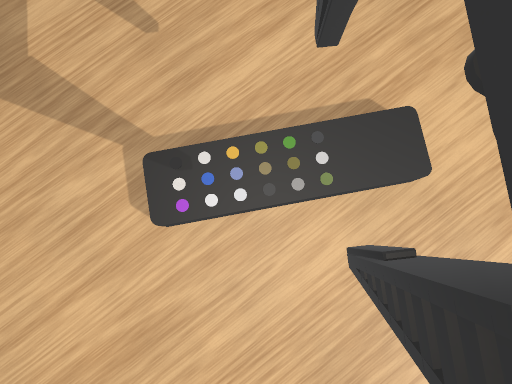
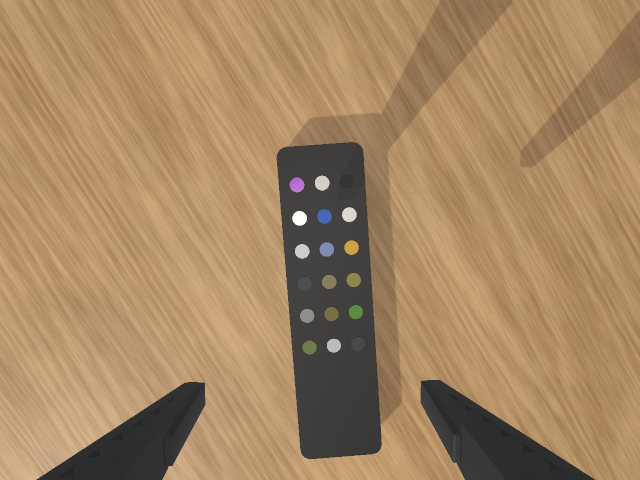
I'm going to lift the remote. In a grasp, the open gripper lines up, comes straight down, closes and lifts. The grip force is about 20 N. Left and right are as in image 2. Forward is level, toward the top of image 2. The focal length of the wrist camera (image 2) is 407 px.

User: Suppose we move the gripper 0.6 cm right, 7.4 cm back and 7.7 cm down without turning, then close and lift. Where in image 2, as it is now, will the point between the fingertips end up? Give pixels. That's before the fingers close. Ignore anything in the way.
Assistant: (324, 458)

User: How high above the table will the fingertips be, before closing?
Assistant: 0.6 cm

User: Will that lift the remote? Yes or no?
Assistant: No
